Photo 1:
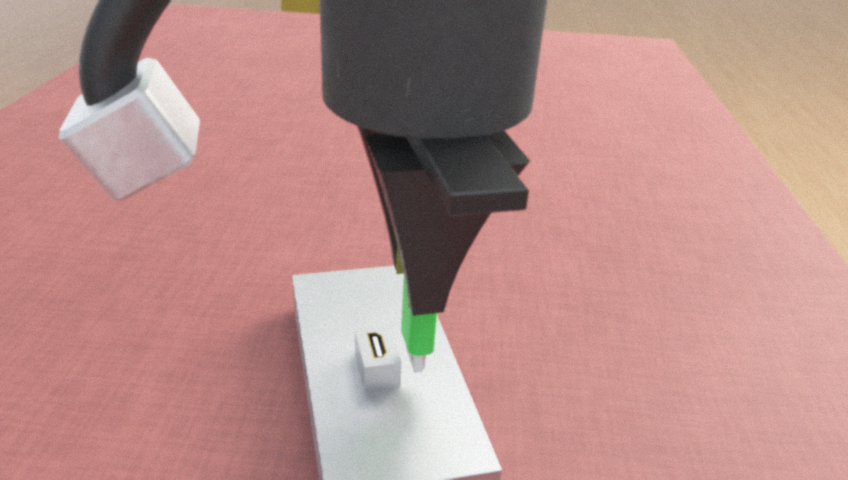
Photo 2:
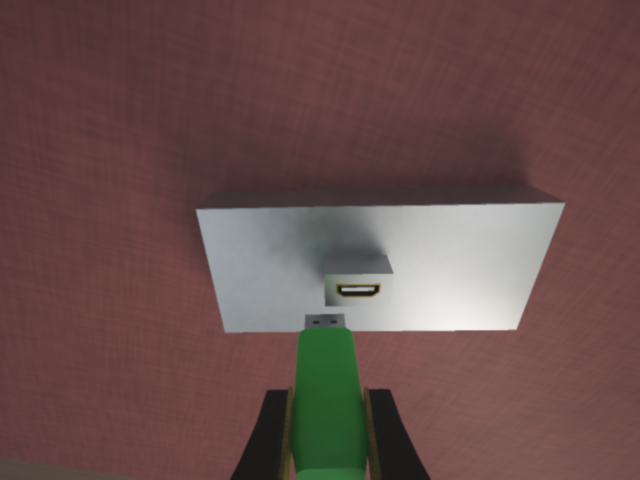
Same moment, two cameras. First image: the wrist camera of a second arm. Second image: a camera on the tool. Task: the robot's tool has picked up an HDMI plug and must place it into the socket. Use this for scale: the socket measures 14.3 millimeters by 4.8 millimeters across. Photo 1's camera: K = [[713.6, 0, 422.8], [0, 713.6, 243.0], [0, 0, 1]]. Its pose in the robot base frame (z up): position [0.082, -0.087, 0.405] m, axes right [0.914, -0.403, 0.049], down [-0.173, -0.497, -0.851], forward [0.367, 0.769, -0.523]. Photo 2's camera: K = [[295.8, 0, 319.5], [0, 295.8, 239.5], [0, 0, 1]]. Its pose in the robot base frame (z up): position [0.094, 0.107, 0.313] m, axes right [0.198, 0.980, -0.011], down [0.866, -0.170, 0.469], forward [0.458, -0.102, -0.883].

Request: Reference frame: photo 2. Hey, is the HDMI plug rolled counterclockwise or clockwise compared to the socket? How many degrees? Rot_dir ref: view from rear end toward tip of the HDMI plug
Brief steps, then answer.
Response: Across its tip, its midline runs from (305, 318) to (343, 317)
Matched to the socket, that would run from (305, 318) to (343, 317)
So it's rolled about 0°
=> 0 degrees
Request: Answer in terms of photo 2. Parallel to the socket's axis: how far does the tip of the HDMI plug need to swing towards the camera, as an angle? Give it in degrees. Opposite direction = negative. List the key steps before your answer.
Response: Tip at (324, 318)
30 mm back along its center line: (327, 396)
If it were straight, that would be at (325, 395)
The difference has a component of 1.1 px farther from the camera
At about 2.33 px/mm, that's 1.1 / 2.33 = 0.5 mm
Its rear end leans asin(0.5 / 30) = 1° that way, so its tip points closer to the camera
=> -1
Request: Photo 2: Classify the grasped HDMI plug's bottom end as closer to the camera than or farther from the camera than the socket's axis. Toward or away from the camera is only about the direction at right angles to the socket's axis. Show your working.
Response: Photo 2: tip at (324, 318), socket at (358, 290)
Photo 1: tip at (415, 360), socket at (377, 344)
Let g be the gap along the axis, d the offset away from photo 2's camera, and s the offset to the right in photo 2
s ≈ -12.6 mm
In photo 2 it looks 8.0 mm out along the axis: 0.62 g + 0.78 d + 0.08 s = 8.0
In photo 1 it looks 14.1 mm across the axis (right is positive): 0.96 d - 0.27 s = 14.1
Solving: g = 0.5 mm, d = 11.1 mm
=> Farther
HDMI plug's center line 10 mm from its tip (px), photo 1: (417, 338)
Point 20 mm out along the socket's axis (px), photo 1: (378, 301)
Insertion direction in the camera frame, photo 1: [-0.05, 0.85, 0.52]
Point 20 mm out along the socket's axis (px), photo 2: (365, 334)
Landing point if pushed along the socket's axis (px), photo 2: (324, 317)
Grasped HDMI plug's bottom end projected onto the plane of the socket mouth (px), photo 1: (415, 361)
